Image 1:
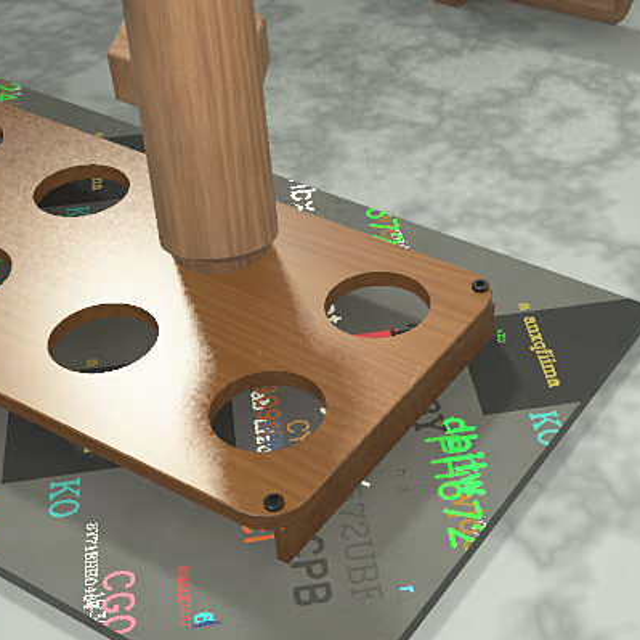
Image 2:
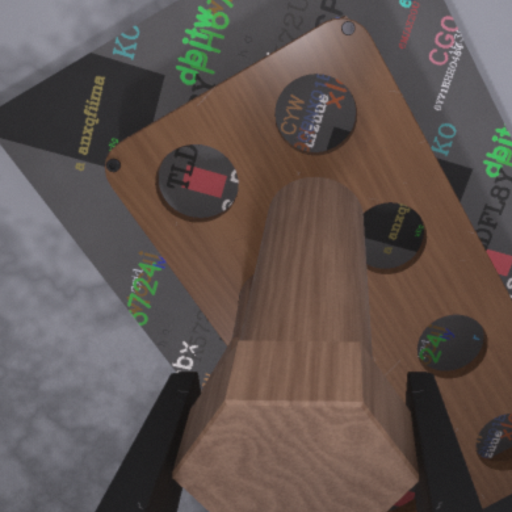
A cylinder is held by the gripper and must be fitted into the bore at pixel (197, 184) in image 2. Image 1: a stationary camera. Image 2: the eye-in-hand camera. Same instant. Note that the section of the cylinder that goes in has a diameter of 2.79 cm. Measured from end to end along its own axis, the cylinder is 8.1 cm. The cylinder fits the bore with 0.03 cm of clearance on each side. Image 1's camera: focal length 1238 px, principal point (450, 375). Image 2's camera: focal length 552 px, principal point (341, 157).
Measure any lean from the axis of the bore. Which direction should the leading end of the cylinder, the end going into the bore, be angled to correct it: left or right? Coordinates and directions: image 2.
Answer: left

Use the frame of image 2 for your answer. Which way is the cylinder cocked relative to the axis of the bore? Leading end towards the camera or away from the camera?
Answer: towards

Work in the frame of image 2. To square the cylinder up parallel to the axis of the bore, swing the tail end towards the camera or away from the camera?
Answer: towards

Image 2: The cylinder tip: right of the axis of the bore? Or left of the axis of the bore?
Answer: right

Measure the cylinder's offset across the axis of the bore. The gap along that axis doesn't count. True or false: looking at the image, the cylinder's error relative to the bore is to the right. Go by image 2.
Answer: True
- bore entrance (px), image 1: (377, 303)
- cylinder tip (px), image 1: (220, 243)
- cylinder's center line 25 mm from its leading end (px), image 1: (207, 141)
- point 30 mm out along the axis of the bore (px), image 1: (372, 210)
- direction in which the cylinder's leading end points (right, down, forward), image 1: [0.03, 0.88, 0.48]
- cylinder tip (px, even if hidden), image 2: (316, 215)
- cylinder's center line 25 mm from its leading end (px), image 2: (312, 268)
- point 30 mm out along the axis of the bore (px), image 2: (180, 213)
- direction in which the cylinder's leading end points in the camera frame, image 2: [0.00, -0.45, 0.89]
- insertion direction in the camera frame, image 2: [-0.09, -0.25, 0.97]
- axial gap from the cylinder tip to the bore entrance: 34 mm
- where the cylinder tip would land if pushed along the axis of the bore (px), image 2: (311, 182)
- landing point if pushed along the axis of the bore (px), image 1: (237, 351)

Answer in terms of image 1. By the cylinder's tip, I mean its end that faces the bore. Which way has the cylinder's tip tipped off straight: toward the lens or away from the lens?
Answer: Toward the lens, by 13°.

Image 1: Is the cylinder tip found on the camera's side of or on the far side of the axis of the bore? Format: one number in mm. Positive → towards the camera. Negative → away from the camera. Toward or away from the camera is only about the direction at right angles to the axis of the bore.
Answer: 14

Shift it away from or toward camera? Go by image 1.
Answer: Away
